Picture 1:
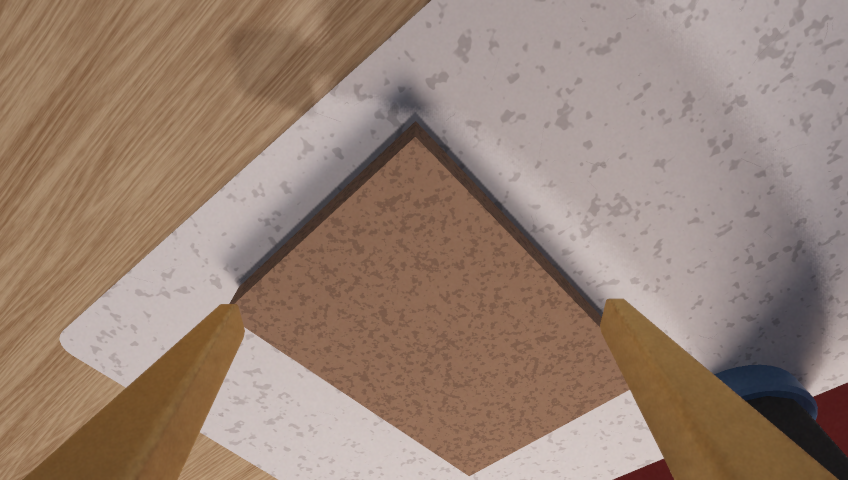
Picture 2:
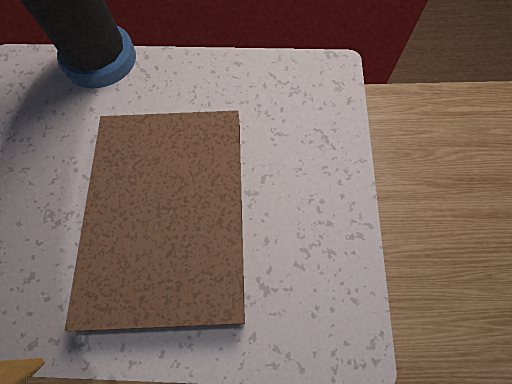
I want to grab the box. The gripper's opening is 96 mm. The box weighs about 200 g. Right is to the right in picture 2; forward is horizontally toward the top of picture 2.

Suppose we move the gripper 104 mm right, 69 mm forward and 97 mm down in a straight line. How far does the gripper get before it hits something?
All the way
